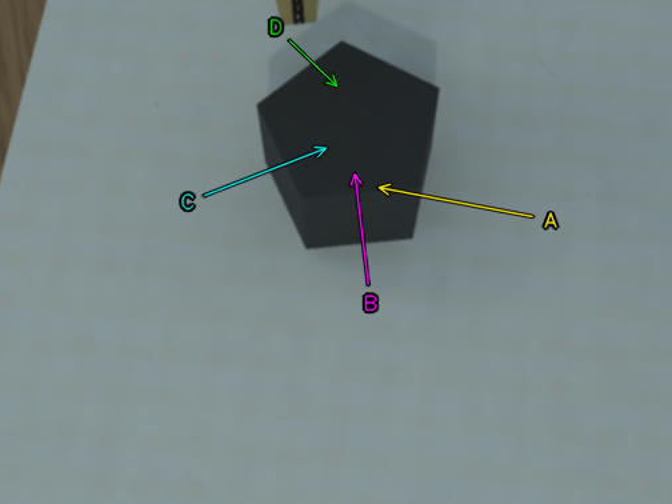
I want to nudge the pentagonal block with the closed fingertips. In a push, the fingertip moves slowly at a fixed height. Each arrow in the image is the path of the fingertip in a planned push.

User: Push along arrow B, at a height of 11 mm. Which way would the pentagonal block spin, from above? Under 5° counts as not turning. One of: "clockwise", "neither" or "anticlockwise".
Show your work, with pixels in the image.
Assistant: The push goes from [368, 284] to [354, 174].
In the image, it goes mostly up.
The center of mass is at [351, 151]. Projected to the push's height, it's at [351, 165].
The push's line passes through the center of mass.
Pushing up, through the center of mass, slides it with almost no turn.
Answer: neither
